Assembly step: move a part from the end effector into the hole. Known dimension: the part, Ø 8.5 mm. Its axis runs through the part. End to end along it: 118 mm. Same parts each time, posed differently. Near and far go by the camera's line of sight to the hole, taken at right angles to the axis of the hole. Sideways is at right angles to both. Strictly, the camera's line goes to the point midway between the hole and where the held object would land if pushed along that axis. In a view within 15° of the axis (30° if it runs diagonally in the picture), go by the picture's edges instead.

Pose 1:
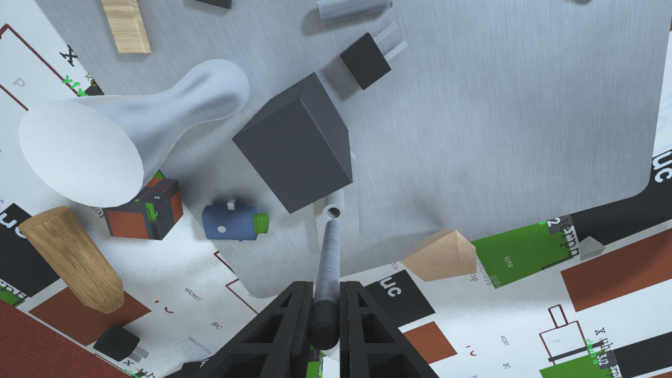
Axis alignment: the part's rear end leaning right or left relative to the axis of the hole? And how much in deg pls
left, 1 deg
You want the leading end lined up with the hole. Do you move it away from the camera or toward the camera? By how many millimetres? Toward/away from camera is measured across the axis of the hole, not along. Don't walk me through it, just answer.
away, 0.1 mm

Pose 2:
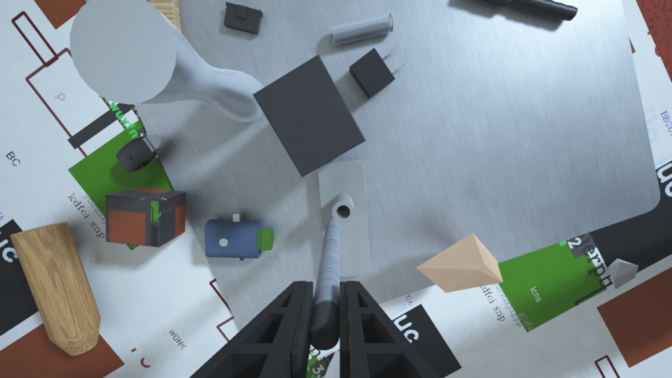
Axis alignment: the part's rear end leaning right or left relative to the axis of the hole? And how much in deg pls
0 deg
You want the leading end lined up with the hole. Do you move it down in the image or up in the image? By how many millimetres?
up, 4.7 mm

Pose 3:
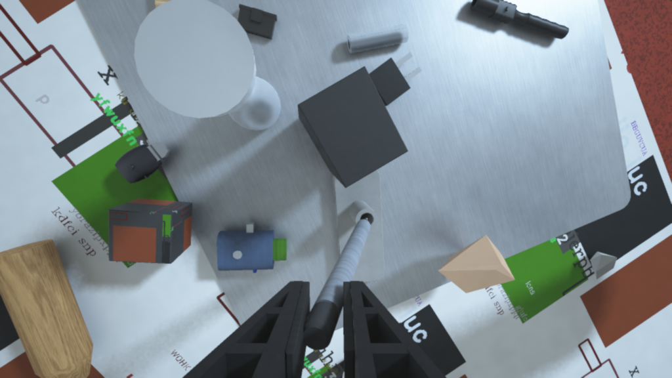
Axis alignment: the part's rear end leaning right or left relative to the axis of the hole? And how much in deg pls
left, 19 deg
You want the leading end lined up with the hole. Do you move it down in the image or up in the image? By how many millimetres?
down, 1.4 mm

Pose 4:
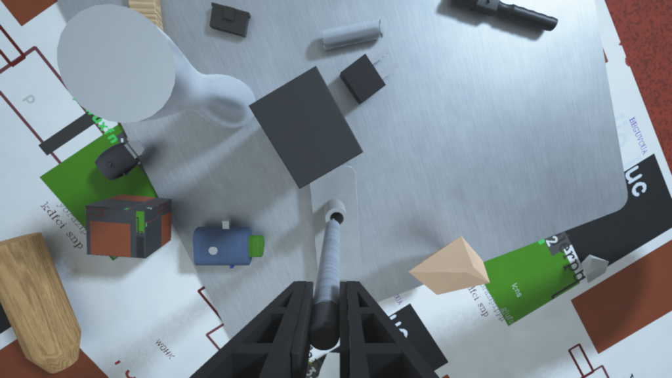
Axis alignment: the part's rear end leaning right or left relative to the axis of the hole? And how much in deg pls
left, 4 deg

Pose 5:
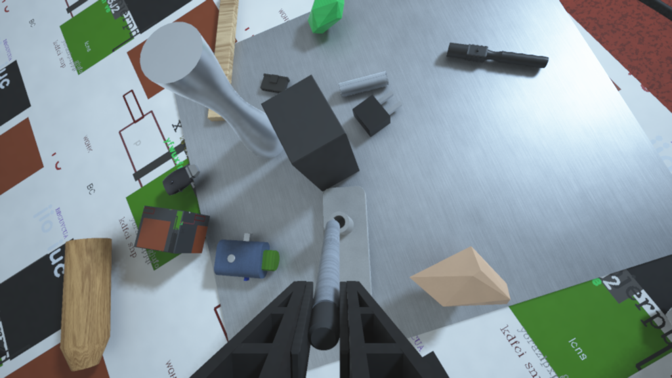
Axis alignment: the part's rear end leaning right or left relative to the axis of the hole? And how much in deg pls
right, 9 deg
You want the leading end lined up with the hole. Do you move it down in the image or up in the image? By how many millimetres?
down, 0.9 mm

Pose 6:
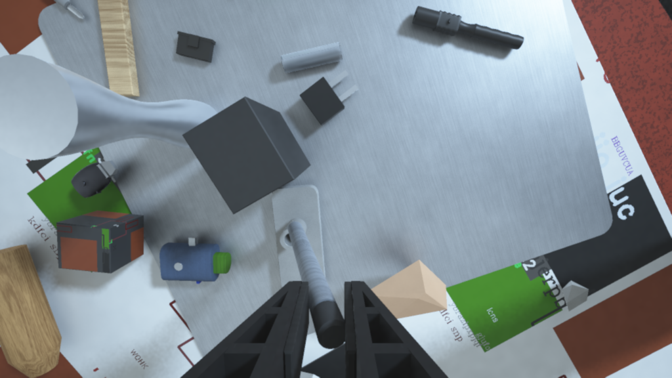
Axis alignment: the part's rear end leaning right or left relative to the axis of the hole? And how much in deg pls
right, 12 deg
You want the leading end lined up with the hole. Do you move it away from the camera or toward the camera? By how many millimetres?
away, 12.8 mm

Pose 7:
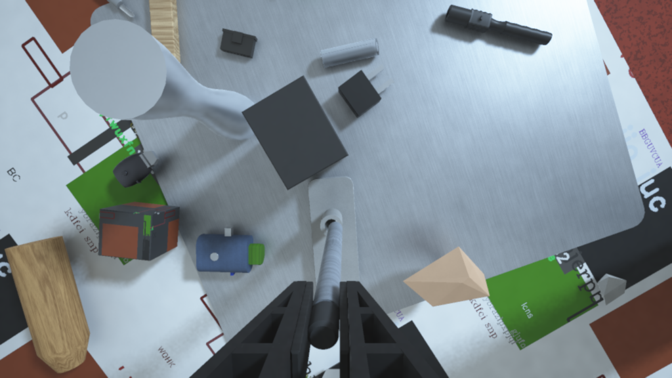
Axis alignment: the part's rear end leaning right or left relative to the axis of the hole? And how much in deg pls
left, 1 deg
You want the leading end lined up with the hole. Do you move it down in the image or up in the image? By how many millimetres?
down, 3.7 mm
